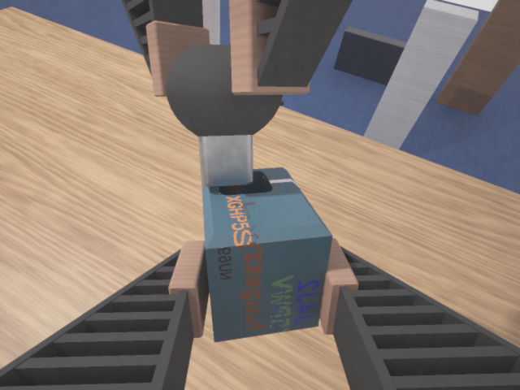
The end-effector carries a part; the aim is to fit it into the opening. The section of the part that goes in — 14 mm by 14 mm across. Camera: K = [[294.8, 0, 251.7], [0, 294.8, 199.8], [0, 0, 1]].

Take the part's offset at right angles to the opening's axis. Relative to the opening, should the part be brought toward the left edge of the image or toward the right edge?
It should be brought toward the right edge.
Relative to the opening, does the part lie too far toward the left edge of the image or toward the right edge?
It lies too far toward the left edge.
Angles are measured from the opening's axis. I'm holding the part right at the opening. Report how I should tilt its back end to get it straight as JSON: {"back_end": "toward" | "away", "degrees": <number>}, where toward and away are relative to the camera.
{"back_end": "toward", "degrees": 10}
